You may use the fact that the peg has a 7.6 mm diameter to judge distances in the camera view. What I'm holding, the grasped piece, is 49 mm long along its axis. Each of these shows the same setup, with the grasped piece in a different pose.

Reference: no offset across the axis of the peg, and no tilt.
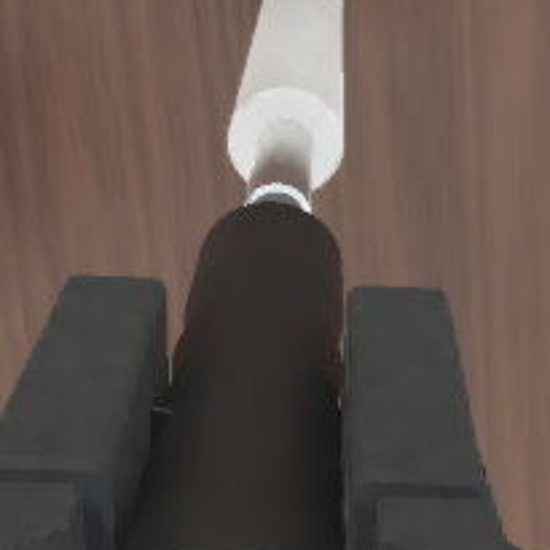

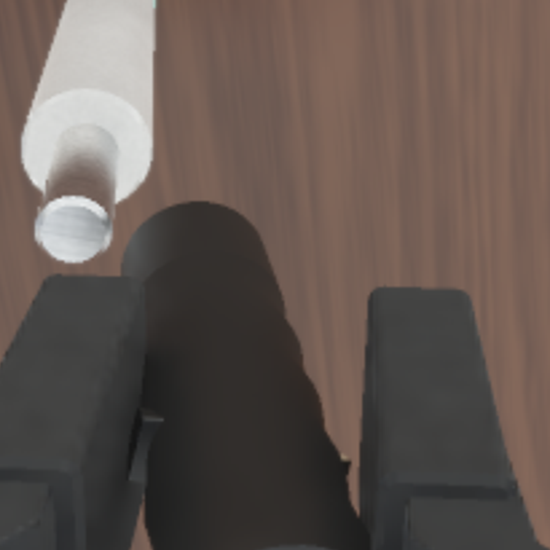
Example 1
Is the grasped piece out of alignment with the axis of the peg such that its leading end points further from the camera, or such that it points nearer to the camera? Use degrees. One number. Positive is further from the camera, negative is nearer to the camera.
0
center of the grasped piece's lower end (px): (194, 266)
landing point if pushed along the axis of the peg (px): (193, 263)

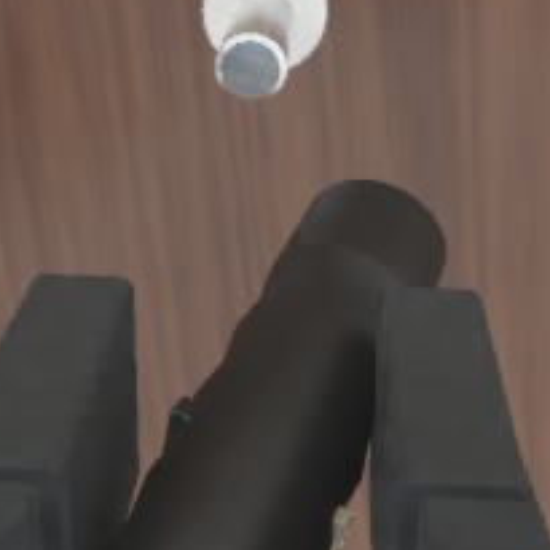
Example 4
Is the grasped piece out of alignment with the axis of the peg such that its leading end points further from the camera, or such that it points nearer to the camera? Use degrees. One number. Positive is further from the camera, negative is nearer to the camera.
-12
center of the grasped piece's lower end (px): (374, 240)
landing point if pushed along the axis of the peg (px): (371, 193)

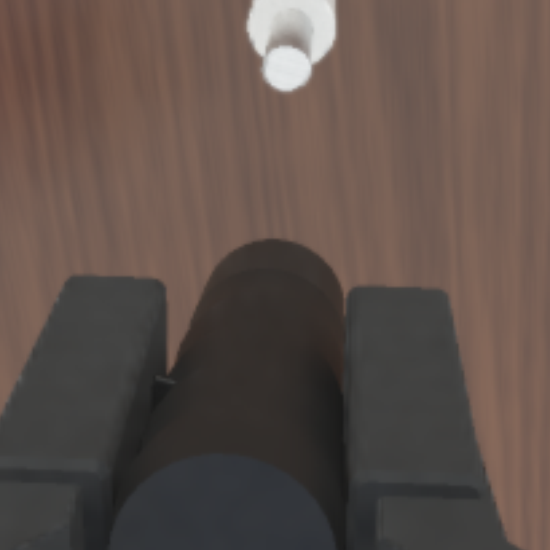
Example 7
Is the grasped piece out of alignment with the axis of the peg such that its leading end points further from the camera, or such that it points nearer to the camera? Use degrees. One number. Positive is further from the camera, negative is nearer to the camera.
+14
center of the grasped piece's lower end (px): (273, 307)
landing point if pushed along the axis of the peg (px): (296, 92)

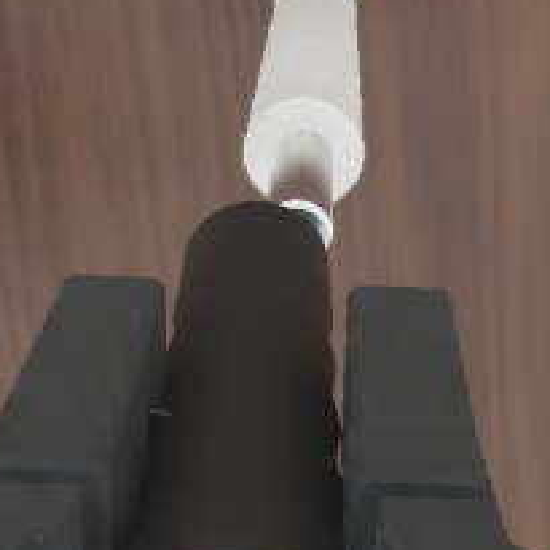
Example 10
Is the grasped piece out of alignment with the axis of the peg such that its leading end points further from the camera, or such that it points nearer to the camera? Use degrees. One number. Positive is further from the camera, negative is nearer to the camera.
0
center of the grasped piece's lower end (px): (256, 265)
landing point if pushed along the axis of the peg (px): (261, 235)

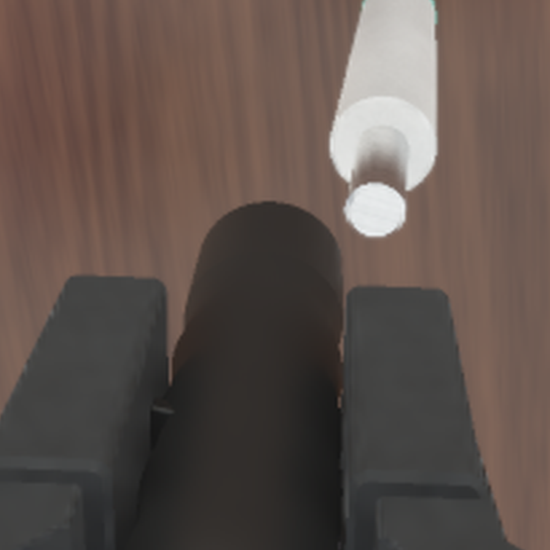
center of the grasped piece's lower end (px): (270, 266)
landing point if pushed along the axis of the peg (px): (298, 172)

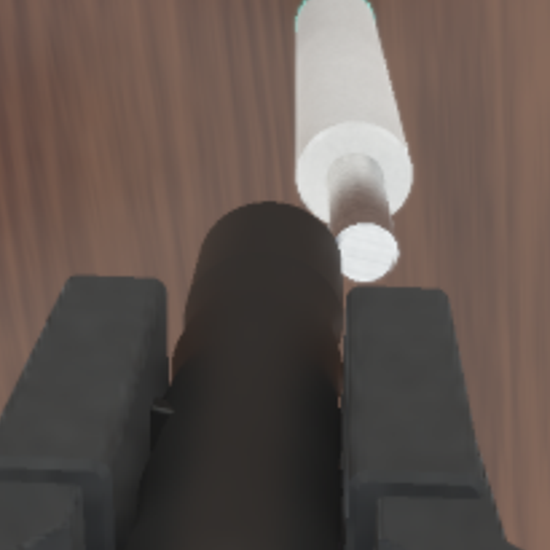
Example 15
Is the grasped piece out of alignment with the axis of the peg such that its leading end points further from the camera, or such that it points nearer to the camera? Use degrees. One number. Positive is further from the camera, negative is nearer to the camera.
0
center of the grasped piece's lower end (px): (270, 266)
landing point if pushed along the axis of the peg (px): (272, 223)

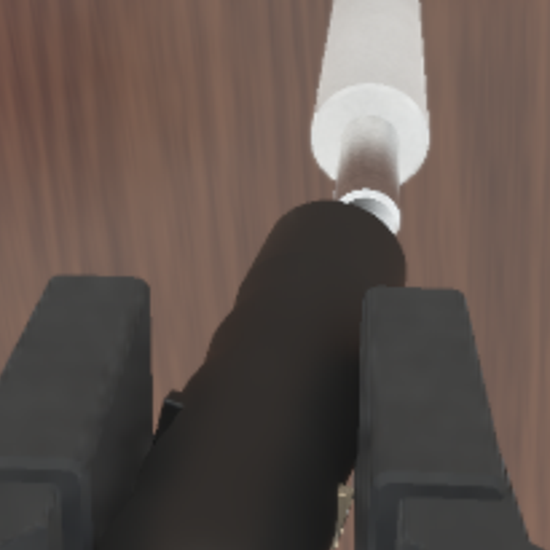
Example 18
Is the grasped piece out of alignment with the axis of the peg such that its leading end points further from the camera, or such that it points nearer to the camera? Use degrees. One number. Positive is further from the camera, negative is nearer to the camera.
+1
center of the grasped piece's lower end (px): (335, 264)
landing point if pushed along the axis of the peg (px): (339, 216)
